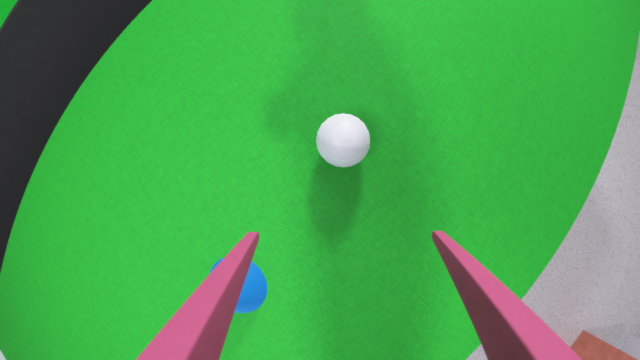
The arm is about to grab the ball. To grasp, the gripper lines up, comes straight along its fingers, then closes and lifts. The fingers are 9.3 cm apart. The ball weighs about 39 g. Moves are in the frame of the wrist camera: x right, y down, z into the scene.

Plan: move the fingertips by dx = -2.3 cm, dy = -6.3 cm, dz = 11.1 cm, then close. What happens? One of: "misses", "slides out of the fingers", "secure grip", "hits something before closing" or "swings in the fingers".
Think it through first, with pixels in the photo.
Open fingertips: (259, 143) and (360, 143)
Their height above the table: 3.1 cm
Way in: a finger hits the ball at (362, 144).
Answer: hits something before closing
